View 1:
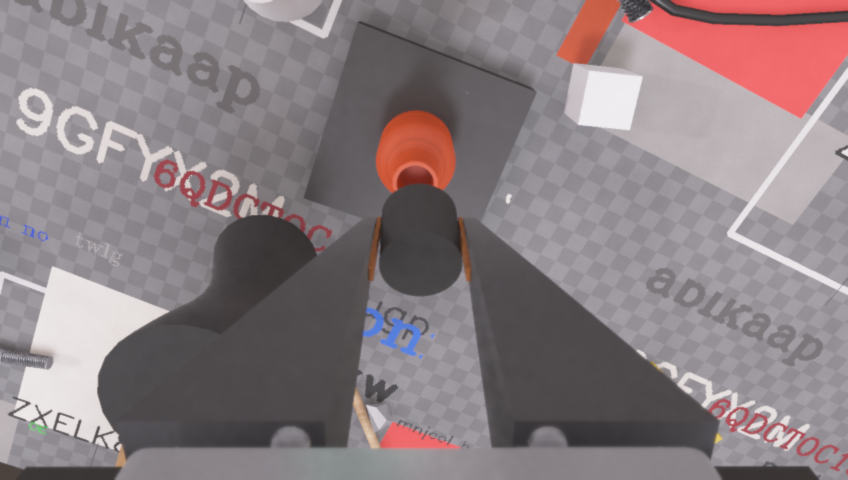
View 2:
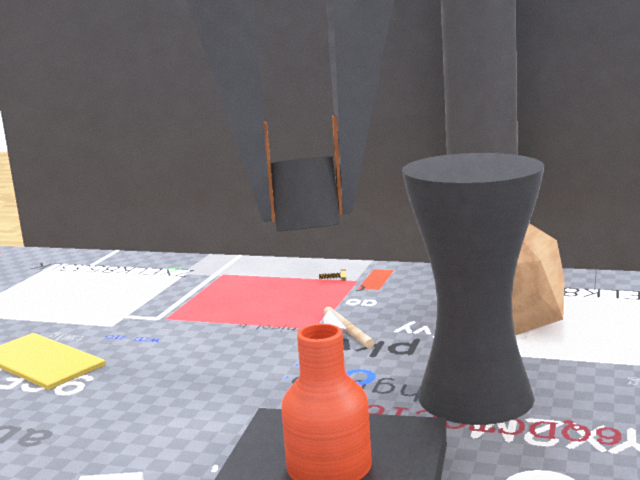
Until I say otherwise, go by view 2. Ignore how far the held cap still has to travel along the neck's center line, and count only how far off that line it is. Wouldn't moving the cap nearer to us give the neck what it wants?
No
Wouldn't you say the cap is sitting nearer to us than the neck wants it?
Yes
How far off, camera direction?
3 mm too close to the camera.
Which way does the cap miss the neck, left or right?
left
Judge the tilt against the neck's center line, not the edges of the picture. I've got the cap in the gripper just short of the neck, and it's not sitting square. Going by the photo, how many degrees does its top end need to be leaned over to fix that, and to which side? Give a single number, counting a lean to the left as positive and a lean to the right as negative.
-2°
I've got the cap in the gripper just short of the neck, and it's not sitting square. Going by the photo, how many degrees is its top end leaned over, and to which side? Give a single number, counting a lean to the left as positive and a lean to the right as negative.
2°
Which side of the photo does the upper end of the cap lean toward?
The left.
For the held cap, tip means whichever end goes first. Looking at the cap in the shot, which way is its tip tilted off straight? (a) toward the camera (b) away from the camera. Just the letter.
a
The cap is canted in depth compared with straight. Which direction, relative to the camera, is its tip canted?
Toward the camera
